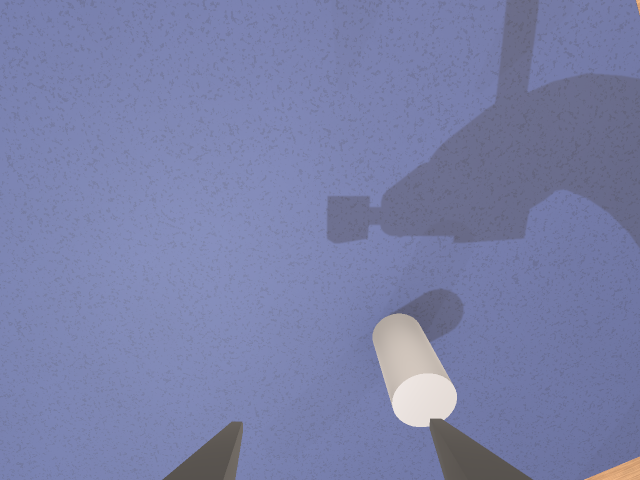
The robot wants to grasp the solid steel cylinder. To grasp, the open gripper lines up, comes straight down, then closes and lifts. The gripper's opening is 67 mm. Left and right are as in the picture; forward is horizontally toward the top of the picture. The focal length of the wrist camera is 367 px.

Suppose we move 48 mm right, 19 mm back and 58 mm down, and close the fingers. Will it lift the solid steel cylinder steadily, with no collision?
No

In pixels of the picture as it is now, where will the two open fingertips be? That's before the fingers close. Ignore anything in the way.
(355, 366) and (481, 364)
